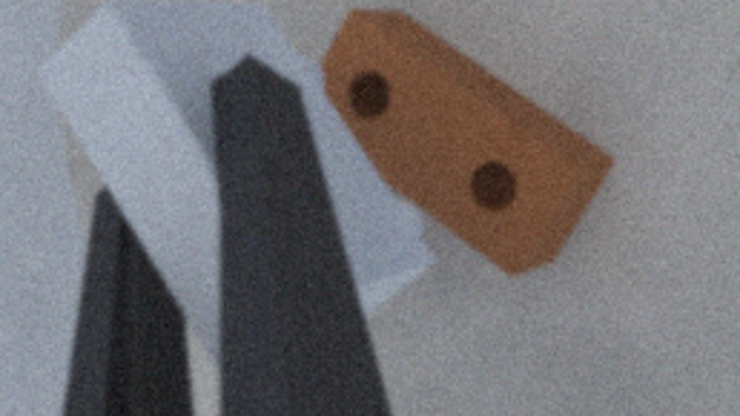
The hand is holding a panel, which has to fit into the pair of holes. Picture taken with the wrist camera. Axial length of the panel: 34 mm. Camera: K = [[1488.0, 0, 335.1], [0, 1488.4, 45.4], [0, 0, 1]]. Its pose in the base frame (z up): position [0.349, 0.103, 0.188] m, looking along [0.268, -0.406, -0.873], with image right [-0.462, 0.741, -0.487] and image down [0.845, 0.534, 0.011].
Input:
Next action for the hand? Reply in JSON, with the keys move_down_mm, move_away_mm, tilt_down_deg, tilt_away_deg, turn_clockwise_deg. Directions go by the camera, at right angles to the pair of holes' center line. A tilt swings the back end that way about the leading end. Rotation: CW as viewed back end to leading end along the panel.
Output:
{"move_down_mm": -0.1, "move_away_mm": -0.3, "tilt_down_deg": 0, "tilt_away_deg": 0, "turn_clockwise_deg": -20}

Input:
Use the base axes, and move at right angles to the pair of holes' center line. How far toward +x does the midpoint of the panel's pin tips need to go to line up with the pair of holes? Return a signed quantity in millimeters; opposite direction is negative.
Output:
-0.2

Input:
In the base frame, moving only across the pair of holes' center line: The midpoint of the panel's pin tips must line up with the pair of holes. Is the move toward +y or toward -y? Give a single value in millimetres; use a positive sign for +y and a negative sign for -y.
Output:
+0.1

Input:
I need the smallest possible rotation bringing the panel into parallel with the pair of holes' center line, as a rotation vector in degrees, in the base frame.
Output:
[0, 0, 0]

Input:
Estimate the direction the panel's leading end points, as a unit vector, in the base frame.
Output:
[0.00, 0.00, -1.00]

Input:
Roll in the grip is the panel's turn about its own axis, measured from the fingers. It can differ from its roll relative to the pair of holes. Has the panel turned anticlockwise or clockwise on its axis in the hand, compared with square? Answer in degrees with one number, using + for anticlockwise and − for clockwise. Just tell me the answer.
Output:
0
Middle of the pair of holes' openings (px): (429, 139)
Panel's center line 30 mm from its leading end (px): (187, 177)
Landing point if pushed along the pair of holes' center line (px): (427, 140)
